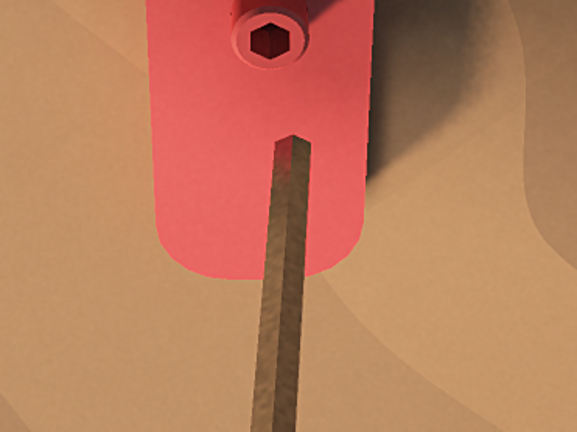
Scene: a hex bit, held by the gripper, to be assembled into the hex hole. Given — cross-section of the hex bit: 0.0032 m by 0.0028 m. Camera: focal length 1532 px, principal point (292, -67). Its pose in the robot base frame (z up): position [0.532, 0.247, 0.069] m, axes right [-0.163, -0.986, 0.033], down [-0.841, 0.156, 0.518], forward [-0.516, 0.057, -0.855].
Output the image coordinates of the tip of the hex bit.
(293, 148)

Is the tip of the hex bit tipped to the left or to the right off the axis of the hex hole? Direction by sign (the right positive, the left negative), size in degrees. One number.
5

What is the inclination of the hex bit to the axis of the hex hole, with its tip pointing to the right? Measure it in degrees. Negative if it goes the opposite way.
5

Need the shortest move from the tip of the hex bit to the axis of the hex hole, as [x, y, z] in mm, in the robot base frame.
[5.1, 0.7, 0.0]

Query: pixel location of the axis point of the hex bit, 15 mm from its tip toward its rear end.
(282, 297)

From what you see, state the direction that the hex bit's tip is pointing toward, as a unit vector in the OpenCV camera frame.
[0.05, -0.56, 0.83]

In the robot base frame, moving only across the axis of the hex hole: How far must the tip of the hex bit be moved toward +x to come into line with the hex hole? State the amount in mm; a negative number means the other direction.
5.1

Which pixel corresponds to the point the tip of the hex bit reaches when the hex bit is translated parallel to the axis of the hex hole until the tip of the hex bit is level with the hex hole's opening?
(290, 91)

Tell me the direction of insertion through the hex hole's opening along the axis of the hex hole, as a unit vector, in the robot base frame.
[0.00, 0.00, -1.00]

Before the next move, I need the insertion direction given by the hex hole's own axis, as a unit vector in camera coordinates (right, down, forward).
[-0.03, -0.52, 0.85]

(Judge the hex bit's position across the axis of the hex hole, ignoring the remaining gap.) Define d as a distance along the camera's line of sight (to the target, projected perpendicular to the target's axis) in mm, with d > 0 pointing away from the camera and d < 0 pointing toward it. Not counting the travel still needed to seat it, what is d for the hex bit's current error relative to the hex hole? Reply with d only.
5.0

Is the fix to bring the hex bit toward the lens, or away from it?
Toward the lens, 5.0 mm.

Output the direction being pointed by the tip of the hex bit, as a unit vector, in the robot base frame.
[0.04, -0.09, -1.00]

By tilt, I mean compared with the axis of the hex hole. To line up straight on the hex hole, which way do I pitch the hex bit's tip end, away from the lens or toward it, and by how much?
Away from the lens, 3°

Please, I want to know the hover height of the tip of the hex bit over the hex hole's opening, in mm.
7.2 mm

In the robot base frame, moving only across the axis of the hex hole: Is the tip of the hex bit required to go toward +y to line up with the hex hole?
yes

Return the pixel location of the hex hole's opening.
(270, 41)
